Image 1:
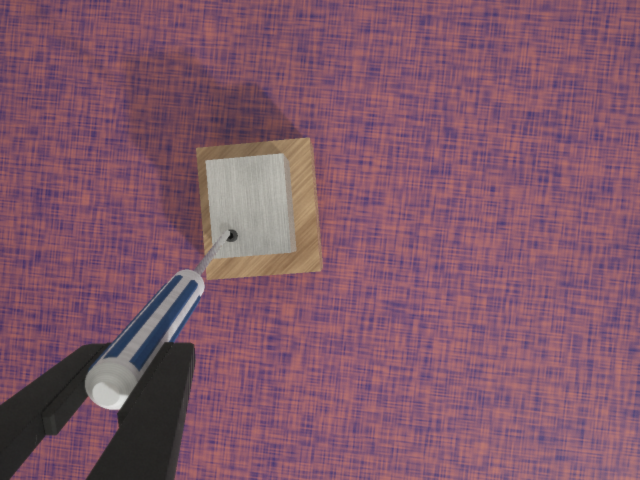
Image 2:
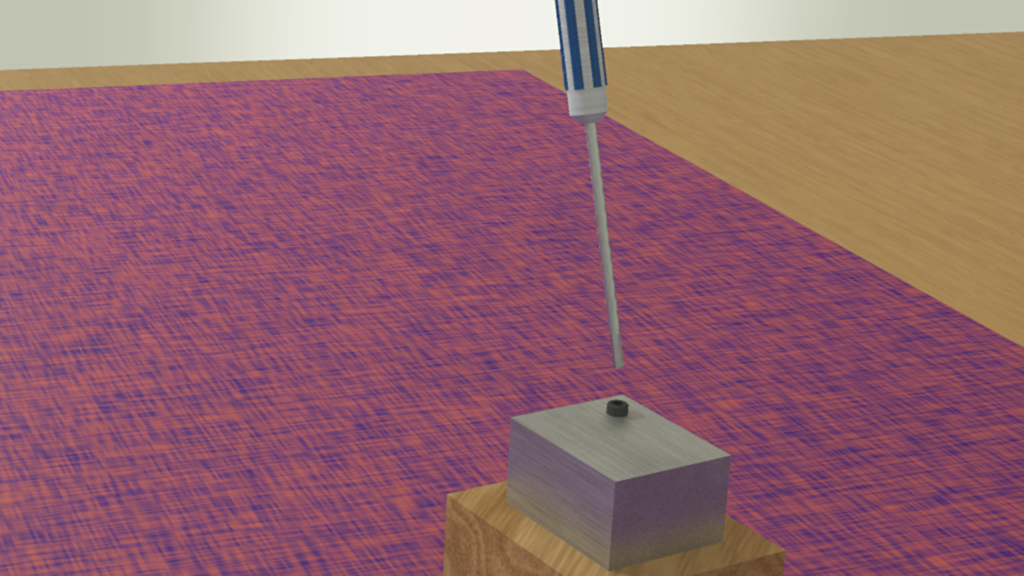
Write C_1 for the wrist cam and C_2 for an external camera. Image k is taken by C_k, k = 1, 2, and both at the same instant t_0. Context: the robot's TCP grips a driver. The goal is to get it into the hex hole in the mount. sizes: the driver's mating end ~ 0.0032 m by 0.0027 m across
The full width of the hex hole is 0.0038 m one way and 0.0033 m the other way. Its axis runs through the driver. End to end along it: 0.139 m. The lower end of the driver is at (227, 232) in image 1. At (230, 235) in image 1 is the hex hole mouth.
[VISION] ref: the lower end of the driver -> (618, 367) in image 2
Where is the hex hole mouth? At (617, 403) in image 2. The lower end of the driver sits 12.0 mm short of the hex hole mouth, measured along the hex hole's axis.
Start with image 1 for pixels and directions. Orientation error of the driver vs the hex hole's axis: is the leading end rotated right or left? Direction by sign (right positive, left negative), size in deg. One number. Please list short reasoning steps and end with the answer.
Leading end at (227, 232)
50 mm back along its center line: (204, 263)
If it were straight, that would be at (194, 232)
The difference has a component of 8.2 px right
At about 2.57 px/mm, that's 8.2 / 2.57 = 3.2 mm
Its back end leans asin(3.2 / 50) = 4° that way, so its leading end points left
Final answer: -4

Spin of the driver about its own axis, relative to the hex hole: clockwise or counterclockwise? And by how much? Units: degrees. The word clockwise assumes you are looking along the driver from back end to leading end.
Unclear from this view: somewhere between 25° clockwise and 9° counterclockwise. I'd look again from closer, or from another side.

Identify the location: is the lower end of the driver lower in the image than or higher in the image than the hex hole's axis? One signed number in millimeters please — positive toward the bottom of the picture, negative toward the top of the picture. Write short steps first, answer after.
Leading end at (227, 232), hex hole at (230, 235)
Gap along the axis ≈ 12.0 mm
Pushed straight in, it lands at (233, 233)
Its miss has a component of 2.8 px toward the top of the picture
Scale that way ≈ 1.95 px/mm
Offset = 2.8 / 1.95 = 1.4 mm
Final answer: -1.4

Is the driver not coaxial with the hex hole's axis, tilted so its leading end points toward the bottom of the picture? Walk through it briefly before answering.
Leading end at (227, 232)
50 mm back along its center line: (204, 263)
If it were straight, that would be at (194, 232)
The difference has a component of 31.6 px toward the bottom of the picture
At about 2.61 px/mm, that's 31.6 / 2.61 = 12.1 mm
Its back end leans asin(12.1 / 50) = 14° that way, so its leading end points toward the top of the picture
Final answer: No
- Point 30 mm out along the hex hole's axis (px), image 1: (213, 235)
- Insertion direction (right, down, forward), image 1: [0.05, -0.01, 1.00]
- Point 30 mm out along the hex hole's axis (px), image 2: (625, 306)
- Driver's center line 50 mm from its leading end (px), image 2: (598, 197)
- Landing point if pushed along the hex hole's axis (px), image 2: (615, 405)

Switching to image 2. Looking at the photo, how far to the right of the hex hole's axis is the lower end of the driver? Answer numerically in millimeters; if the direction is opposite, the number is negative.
-0.6

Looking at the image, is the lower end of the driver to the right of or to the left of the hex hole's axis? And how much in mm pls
Left, 0.6 mm
